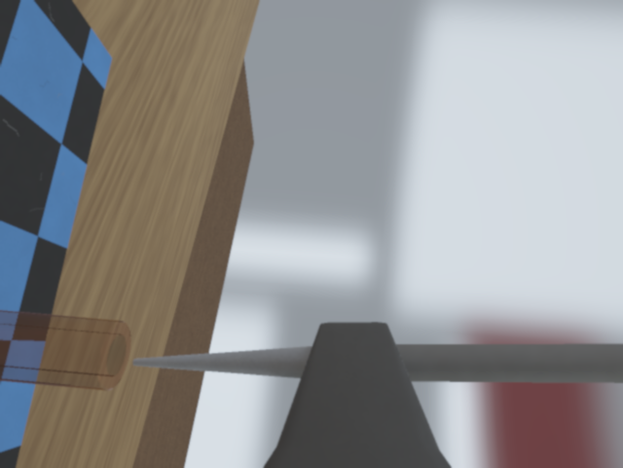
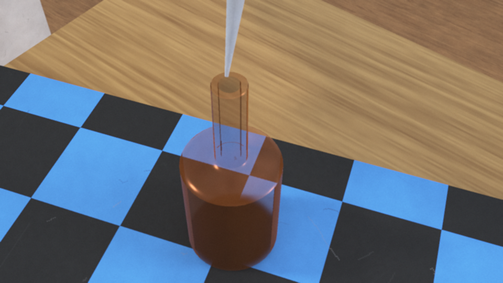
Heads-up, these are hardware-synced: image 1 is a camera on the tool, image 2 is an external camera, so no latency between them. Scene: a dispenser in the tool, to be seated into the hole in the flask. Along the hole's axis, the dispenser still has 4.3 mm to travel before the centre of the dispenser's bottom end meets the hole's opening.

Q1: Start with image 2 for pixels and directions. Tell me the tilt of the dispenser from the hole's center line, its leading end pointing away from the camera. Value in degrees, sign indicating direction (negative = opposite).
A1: -3
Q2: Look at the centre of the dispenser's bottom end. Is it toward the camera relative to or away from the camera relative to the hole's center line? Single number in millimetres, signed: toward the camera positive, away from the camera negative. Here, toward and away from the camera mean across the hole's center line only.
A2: -1
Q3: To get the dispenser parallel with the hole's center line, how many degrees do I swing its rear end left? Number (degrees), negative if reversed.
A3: +6
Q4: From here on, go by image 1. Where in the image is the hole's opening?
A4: [116, 355]
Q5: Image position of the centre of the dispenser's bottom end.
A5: [134, 362]
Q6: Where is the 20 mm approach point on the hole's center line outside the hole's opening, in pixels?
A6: [203, 362]
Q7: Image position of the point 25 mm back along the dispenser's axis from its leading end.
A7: [242, 362]
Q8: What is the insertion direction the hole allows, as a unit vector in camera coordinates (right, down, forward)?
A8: [-1.00, -0.08, 0.03]
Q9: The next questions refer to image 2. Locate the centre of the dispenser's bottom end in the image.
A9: [226, 75]
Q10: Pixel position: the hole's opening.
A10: [229, 84]
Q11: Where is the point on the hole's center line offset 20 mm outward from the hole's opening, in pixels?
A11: [228, 46]
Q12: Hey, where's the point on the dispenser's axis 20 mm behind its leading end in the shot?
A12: [231, 34]
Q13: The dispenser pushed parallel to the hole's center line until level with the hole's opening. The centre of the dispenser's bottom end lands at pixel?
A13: [226, 83]
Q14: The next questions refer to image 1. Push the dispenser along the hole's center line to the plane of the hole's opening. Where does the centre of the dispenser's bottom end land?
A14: [115, 360]
